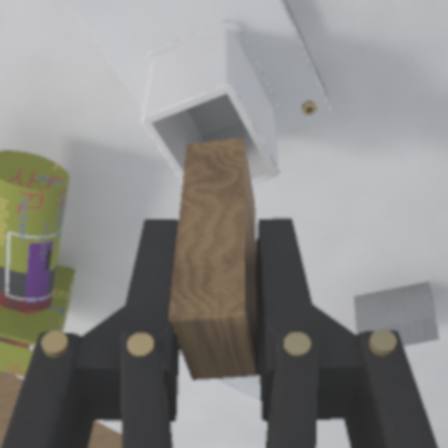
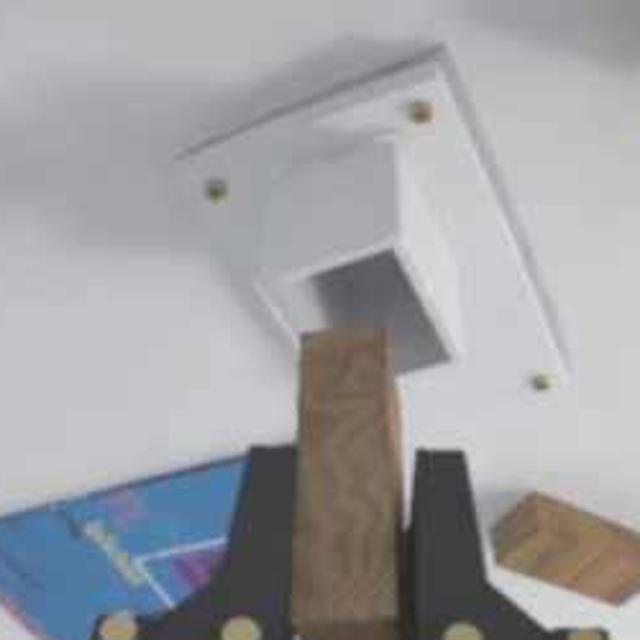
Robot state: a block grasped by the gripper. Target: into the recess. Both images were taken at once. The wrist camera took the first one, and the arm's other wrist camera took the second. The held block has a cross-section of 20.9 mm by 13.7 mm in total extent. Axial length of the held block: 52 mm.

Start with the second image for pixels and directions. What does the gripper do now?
Turn the block 15.4° counterclockwise, as seen from its tail end. Then slide it straight in.
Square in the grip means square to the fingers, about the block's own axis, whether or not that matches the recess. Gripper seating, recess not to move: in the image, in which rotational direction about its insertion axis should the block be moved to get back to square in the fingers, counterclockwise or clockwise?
Clockwise
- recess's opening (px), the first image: (212, 148)
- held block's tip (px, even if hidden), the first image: (222, 173)
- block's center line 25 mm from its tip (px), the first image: (219, 246)
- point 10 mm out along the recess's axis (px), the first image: (212, 173)
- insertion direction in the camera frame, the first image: [0.02, -0.68, 0.74]
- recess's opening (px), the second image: (367, 324)
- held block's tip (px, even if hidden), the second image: (352, 369)
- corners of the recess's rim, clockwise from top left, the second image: (275, 287), (392, 247), (452, 361), (345, 391)
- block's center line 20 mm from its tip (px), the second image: (353, 465)
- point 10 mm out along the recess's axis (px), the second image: (367, 365)
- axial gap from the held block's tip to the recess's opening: 10.5 mm
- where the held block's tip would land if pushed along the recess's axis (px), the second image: (353, 326)
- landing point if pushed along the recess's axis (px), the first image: (222, 146)
